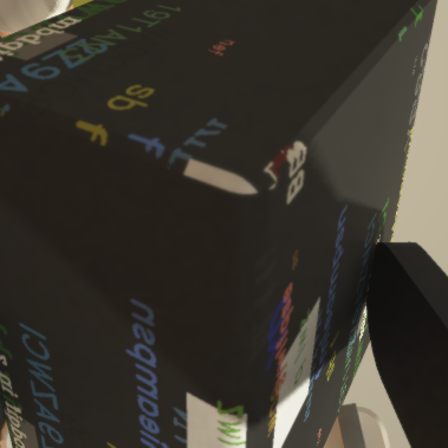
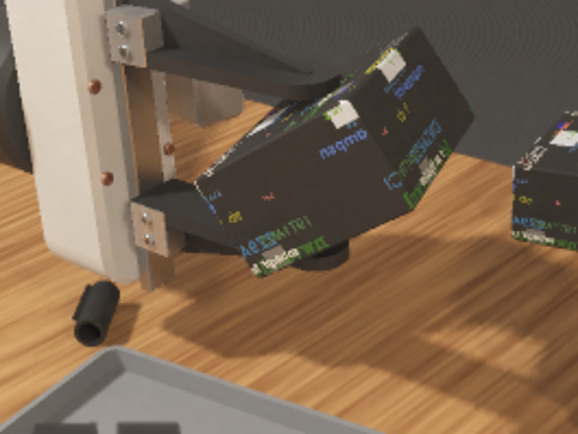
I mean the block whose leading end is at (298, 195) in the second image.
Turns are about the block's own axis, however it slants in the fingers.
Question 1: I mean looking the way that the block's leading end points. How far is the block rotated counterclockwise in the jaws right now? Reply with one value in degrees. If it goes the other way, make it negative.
-31

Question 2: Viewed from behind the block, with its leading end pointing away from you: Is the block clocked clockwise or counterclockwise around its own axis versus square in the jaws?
Clockwise
